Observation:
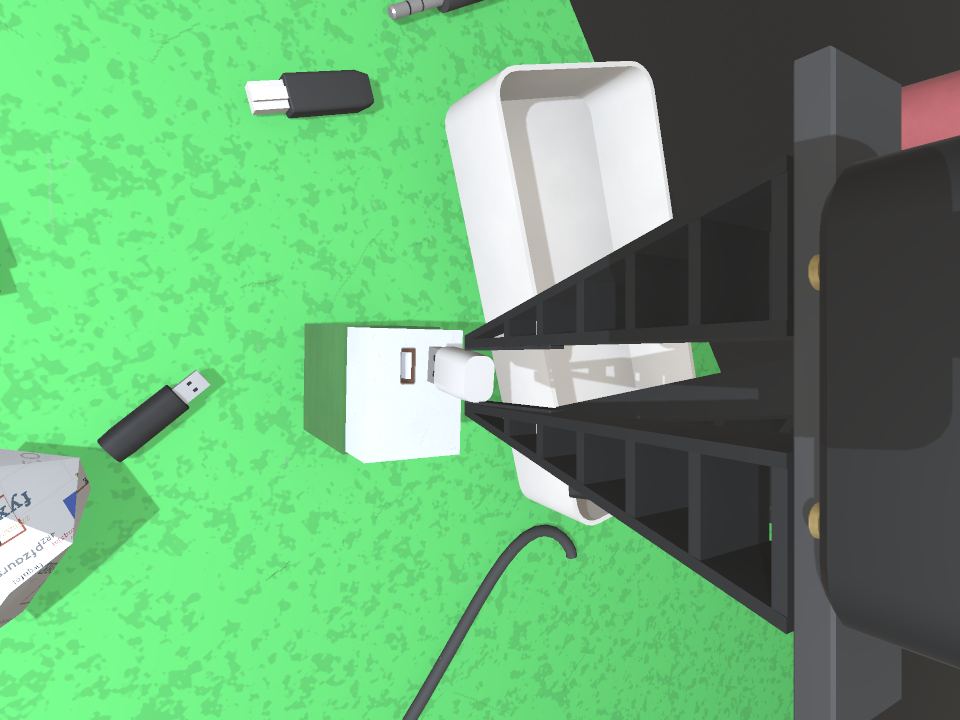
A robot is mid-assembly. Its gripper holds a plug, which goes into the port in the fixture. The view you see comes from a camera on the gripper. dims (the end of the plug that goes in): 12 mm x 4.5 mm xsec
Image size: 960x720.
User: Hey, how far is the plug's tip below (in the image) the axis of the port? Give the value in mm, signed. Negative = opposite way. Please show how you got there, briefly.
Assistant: Tip at (433,363), port at (408,365)
Gap along the axis ≈ 13.9 mm
Pushed straight in, it lands at (417,361)
Its miss has a component of 6.0 px toward the top of the picture
Scale that way ≈ 2.78 px/mm
Offset = 6.0 / 2.78 = 2.2 mm
Answer: -2.2
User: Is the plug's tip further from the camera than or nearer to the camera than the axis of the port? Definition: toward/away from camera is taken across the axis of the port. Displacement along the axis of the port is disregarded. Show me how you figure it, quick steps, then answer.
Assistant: Tip at (433,363), port at (408,365)
Gap along the axis ≈ 13.9 mm
Pushed straight in, it lands at (417,361)
Its miss has a component of 8.2 px further from the camera
Scale that way ≈ 2.56 px/mm
Offset = 8.2 / 2.56 = 3.2 mm
Answer: further
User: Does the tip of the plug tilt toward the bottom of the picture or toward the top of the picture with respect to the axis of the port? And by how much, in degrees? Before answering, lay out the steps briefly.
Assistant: Tip at (433,363)
30 mm back along its center line: (473,377)
If it were straight, that would be at (477,370)
The difference has a component of 7.6 px toward the bottom of the picture
At about 3.37 px/mm, that's 7.6 / 3.37 = 2.3 mm
Its rear end leans asin(2.3 / 30) = 4° that way, so its tip points toward the top of the picture
Answer: 4 deg up
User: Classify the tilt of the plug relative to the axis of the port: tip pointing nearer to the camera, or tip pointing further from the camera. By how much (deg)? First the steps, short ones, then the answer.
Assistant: If it were straight, the plug would be seen about 26° from end-on
It's seen about 24° from end-on
Its rear end leans 26 - 24 = 2° nearer to the camera, so its tip points further from the camera
Answer: 2 deg further
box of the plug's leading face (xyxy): [426, 346, 440, 381]
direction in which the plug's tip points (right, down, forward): [-0.46, -0.12, 0.88]
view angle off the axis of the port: 24 deg
